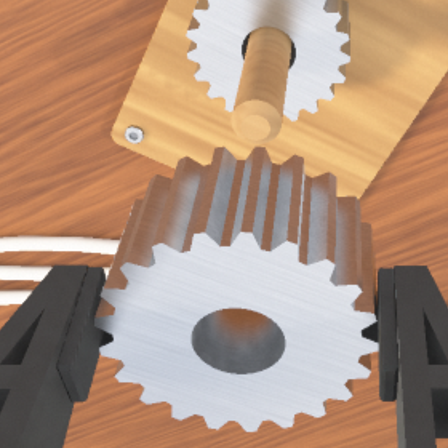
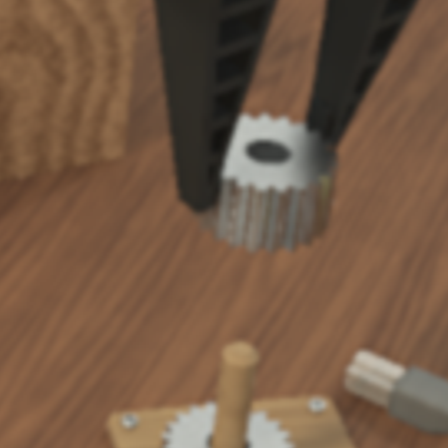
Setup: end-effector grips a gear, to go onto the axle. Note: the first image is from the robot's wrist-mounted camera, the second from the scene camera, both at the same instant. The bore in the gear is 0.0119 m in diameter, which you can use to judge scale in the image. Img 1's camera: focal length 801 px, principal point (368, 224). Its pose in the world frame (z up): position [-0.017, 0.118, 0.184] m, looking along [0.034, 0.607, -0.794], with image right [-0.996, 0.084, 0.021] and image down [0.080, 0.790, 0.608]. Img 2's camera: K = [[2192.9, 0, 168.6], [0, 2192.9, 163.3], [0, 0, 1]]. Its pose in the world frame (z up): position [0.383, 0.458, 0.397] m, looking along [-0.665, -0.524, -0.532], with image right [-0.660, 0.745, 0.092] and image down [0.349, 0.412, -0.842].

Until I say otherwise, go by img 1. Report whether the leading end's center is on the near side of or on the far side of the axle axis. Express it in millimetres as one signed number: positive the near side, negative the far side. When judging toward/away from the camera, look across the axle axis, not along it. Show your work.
Img 1: leading end at (252, 250), axle at (255, 127)
Img 2: leading end at (259, 213), axle at (241, 348)
Let g be the gap along the axis, d the offset away from img 1's camera, and s the offset to the right in img 1
s ≈ 2.6 mm
In img 1 it looks 17.4 mm out along the axis: 0.52 g + 0.85 d - 0.01 s = 17.4
In img 2 it looks 34.4 mm out along the axis: 0.8 g - 0.47 d + 0.36 s = 34.4
Solving: g = 39.6 mm, d = -3.7 mm
Answer: 3.7
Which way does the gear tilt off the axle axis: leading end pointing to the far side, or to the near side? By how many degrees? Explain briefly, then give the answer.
Leading end at (252, 250)
10 mm back along its center line: (245, 297)
If it were straight, that would be at (245, 297)
The difference has a component of 0.0 px to the far side
At about 5.45 px/mm, that's 0.0 / 5.45 = 0.0 mm
Its rear end leans asin(0.0 / 10) = 0° that way
Answer: 0 degrees
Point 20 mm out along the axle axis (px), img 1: (244, 189)
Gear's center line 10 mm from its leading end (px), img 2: (264, 180)
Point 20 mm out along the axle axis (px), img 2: (250, 286)
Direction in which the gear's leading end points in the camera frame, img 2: [-0.09, 0.84, 0.53]
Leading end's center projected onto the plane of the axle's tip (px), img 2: (242, 338)
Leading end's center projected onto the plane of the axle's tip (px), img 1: (272, 113)
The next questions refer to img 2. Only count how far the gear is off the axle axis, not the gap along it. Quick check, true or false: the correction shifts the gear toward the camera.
True
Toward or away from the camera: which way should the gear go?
Toward the camera
